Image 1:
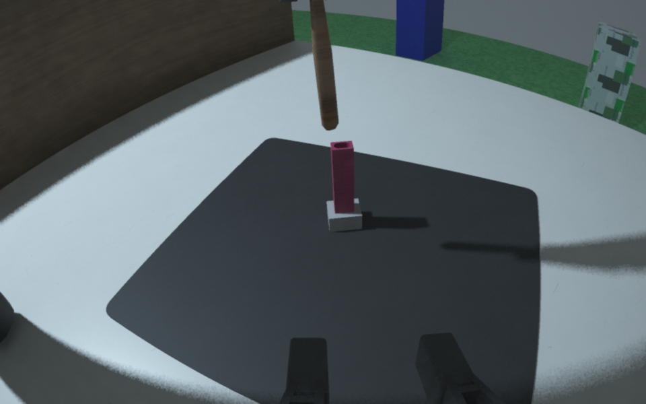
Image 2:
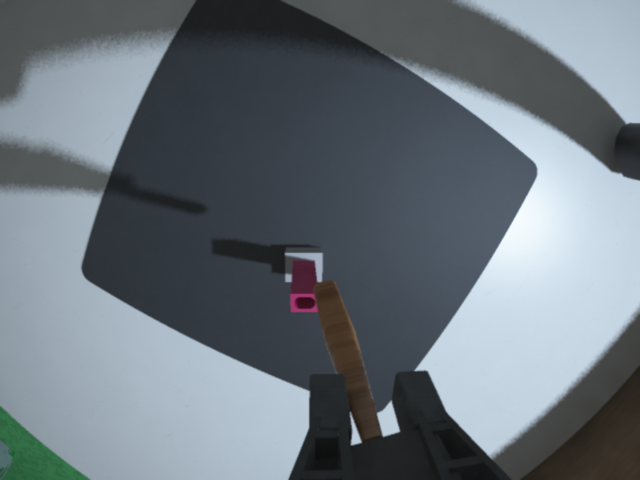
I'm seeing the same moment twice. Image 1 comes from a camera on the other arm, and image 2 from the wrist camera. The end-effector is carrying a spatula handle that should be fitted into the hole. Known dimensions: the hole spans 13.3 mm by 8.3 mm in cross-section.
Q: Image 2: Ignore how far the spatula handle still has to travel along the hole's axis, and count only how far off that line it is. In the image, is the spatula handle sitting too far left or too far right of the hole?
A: Right
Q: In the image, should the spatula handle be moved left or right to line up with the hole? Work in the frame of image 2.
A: Left
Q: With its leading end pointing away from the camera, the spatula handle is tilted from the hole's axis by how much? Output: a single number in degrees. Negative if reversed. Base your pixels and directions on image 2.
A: 1
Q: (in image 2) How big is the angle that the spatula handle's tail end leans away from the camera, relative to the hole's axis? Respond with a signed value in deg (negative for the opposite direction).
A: -1
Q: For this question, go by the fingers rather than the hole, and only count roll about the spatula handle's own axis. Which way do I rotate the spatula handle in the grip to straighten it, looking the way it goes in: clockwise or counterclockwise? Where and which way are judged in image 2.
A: clockwise
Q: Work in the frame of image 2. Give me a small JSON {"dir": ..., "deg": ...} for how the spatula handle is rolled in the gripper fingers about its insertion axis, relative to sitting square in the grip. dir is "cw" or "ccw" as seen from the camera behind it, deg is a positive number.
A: {"dir": "ccw", "deg": 14}
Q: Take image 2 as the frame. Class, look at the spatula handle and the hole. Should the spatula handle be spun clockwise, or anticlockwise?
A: clockwise
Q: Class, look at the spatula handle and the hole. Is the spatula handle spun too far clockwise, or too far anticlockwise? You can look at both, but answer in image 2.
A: anticlockwise
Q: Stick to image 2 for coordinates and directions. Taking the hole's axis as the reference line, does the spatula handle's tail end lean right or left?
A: Right
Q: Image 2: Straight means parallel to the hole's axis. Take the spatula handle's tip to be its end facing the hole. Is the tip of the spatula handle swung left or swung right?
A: It's swung left.
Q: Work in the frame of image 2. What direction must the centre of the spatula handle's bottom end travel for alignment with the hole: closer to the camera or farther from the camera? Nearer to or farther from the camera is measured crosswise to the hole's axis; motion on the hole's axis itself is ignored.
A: Farther
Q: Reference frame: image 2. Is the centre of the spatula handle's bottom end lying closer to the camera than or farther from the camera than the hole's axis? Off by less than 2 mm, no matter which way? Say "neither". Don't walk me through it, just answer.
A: Closer
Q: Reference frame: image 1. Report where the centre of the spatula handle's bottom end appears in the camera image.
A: [330, 128]
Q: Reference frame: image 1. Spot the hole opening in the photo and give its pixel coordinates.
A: [342, 145]
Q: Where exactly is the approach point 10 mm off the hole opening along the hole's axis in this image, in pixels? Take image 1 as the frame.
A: [341, 134]
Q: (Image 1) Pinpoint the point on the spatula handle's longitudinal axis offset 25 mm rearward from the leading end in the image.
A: [327, 96]
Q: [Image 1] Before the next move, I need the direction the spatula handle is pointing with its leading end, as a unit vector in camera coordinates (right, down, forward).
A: [0.10, 0.75, 0.66]
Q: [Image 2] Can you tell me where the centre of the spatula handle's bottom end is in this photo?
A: [323, 284]
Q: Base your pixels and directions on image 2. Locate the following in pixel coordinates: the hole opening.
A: [304, 303]
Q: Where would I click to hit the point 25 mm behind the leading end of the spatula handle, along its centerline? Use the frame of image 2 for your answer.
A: [329, 304]
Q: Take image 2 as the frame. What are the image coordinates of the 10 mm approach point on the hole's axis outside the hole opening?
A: [304, 310]
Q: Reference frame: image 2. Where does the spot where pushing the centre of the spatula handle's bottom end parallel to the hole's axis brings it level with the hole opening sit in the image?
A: [321, 266]
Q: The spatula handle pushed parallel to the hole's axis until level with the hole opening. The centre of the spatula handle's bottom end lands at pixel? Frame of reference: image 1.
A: [332, 162]
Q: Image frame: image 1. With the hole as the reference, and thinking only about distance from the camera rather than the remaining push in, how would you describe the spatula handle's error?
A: Closer to the camera than the target
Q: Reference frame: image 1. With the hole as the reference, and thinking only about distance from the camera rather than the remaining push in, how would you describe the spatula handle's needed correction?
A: Further from the camera
